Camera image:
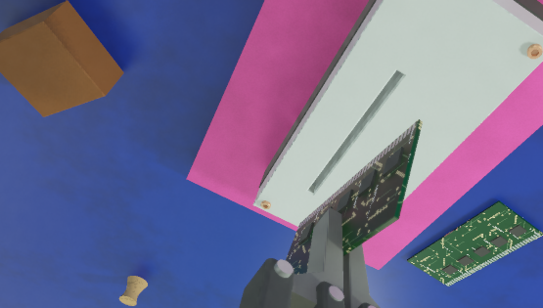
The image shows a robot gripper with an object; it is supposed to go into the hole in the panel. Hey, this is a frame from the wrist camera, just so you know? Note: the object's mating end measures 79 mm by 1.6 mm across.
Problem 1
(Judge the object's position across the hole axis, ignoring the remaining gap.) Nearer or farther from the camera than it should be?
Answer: nearer
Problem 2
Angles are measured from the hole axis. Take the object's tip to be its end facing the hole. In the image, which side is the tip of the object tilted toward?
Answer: Right
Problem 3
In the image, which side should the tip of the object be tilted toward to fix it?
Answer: Left
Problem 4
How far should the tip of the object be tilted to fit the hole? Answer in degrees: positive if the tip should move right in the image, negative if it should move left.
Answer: -5°
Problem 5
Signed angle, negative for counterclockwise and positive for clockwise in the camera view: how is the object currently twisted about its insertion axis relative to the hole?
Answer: 5°
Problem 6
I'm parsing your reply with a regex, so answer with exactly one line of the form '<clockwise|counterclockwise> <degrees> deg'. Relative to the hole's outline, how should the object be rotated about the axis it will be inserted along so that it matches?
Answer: counterclockwise 5 deg
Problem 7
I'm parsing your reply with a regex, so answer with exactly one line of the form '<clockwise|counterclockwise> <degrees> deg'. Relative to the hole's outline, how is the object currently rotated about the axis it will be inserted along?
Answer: clockwise 5 deg
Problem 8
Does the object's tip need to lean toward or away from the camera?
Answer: It needs to lean away from the camera.
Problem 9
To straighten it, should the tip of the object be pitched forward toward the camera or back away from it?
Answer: The tip should be pitched back away from the camera.
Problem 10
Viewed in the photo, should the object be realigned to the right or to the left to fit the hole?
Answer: Left
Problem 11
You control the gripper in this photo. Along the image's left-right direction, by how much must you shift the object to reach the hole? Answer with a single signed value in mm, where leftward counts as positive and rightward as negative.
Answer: +4.2 mm
